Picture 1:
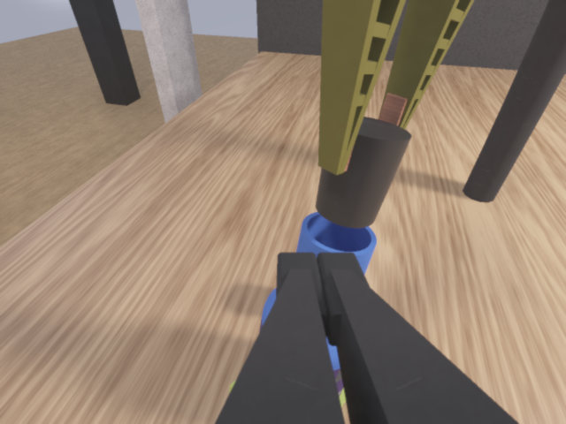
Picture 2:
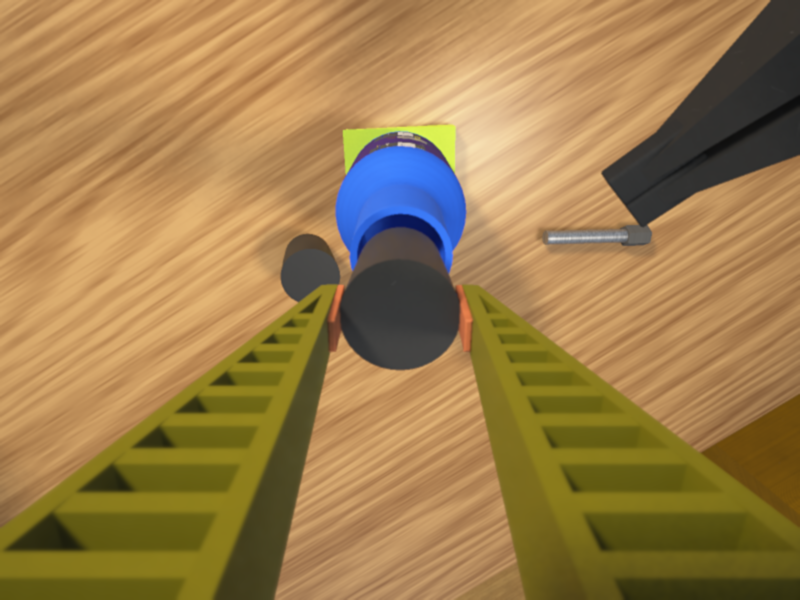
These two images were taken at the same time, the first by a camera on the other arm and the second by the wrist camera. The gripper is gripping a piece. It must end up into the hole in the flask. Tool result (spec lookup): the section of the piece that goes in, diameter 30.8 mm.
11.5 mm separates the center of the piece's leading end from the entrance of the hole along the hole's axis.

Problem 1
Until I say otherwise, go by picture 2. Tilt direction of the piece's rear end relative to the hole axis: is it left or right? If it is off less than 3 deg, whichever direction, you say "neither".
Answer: neither

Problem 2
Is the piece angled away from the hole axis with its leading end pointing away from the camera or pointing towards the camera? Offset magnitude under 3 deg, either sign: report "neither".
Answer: neither
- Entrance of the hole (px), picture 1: (339, 231)
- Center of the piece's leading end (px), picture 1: (345, 210)
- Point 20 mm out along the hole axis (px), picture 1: (349, 195)
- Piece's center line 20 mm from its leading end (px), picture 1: (356, 171)
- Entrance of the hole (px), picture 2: (401, 257)
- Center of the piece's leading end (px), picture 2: (400, 268)
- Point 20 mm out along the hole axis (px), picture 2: (401, 276)
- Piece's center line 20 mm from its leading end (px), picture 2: (400, 290)
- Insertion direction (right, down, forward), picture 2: [0.00, -0.38, 0.92]
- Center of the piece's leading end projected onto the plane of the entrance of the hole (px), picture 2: (400, 257)
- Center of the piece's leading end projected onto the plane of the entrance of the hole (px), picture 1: (339, 230)
